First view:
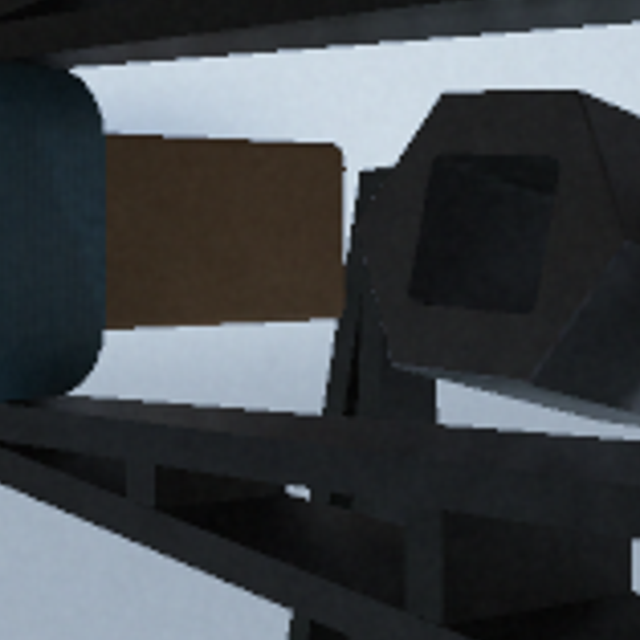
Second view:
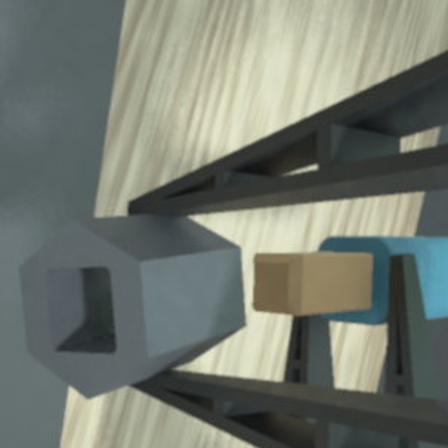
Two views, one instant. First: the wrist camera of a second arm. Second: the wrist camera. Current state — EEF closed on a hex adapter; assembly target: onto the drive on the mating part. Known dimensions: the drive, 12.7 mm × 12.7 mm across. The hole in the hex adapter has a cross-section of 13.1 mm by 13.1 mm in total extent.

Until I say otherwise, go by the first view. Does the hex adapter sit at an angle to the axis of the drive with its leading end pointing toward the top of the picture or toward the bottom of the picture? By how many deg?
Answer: 12° up

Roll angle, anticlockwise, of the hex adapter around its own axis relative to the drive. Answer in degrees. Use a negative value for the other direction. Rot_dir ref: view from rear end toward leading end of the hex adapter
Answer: 3

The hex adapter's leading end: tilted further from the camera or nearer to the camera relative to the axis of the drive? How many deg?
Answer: 4° further
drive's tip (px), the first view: (290, 231)
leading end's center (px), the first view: (482, 231)
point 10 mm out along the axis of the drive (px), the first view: (371, 231)
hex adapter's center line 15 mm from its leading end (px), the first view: (587, 267)
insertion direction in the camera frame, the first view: [-0.74, 0.00, -0.67]
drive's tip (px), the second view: (271, 283)
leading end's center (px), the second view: (186, 287)
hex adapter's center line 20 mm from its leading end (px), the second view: (121, 301)
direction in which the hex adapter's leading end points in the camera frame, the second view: [0.59, -0.12, 0.80]
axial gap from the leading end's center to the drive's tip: 25 mm
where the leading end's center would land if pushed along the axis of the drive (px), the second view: (271, 283)
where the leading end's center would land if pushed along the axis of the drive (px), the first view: (290, 231)
